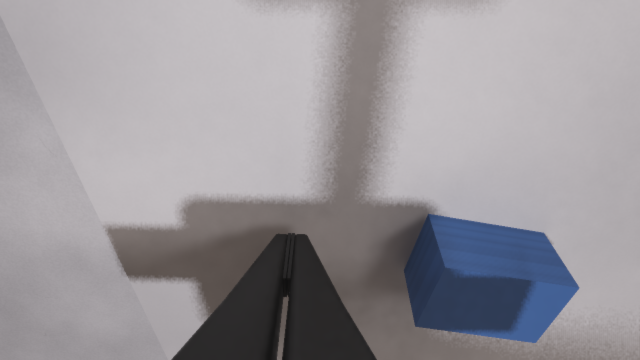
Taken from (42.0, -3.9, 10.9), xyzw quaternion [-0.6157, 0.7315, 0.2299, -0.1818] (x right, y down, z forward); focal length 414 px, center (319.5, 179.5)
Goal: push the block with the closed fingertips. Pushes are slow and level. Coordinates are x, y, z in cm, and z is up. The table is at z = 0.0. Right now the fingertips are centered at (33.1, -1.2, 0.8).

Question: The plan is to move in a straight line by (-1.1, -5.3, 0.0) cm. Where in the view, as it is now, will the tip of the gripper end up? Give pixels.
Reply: (458, 247)

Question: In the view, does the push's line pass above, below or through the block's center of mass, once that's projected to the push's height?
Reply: Above it

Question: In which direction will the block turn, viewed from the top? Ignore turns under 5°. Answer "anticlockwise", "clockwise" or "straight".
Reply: clockwise

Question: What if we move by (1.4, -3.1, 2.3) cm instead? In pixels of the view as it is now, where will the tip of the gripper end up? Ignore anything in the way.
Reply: (391, 249)
